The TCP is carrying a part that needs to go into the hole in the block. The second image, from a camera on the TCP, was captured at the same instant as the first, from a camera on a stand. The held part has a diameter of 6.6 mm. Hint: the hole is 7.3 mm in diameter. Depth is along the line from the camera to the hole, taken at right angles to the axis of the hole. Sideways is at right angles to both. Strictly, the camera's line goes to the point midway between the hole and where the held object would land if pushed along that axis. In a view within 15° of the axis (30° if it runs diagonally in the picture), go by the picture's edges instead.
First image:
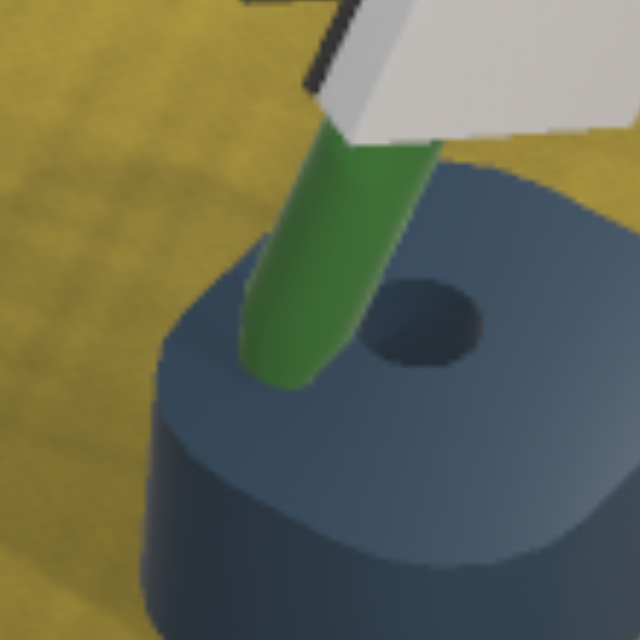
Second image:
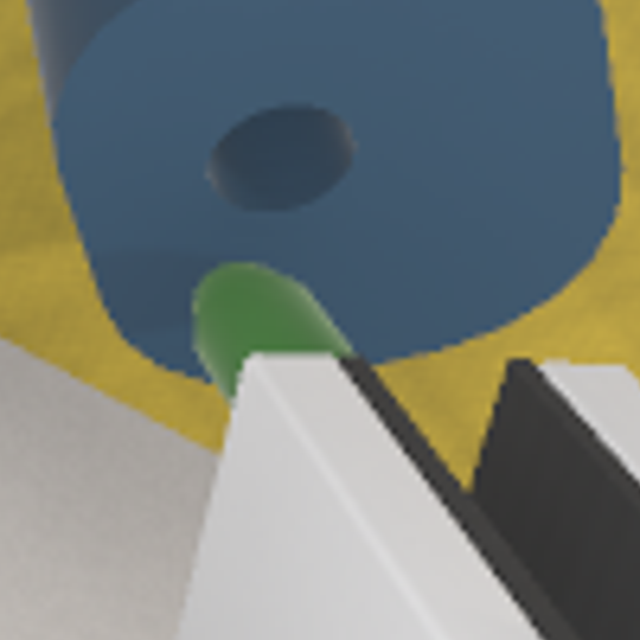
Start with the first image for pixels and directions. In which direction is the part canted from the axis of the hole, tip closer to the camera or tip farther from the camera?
closer

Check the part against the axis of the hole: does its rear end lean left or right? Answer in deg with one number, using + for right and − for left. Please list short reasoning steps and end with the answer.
Tip at (275, 361)
10 mm back along its center line: (338, 228)
If it were straight, that would be at (287, 231)
The difference has a component of 50.4 px right
At about 18.15 px/mm, that's 50.4 / 18.15 = 2.8 mm
Its rear end leans asin(2.8 / 10) = 16° that way, so its tip points left
Answer: 16

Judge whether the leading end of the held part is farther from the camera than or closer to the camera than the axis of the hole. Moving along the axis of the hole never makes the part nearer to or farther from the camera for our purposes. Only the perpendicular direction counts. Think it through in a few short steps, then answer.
The first image: tip at (275, 361), hole at (418, 322)
The second image: tip at (234, 298), hole at (280, 160)
Let g be the gap along the axis, d the offset away from the first image's camera, and s the offset to the right in the first image
s ≈ -7.8 mm
In the first image it looks -3.0 mm out along the axis: 0.73 g + 0.69 d + 0.01 s = -3.0
In the second image it looks 6.7 mm out along the axis: 0.67 g - 0.65 d - 0.37 s = 6.7
Solving: g = 0.8 mm, d = -5.1 mm
Answer: closer
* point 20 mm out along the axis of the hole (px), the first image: (446, 59)
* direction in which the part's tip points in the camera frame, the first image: [-0.30, 0.73, 0.61]
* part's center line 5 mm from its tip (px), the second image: (262, 338)
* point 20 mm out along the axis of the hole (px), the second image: (356, 428)
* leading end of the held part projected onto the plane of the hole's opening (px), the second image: (232, 288)
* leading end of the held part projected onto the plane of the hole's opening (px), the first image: (274, 371)
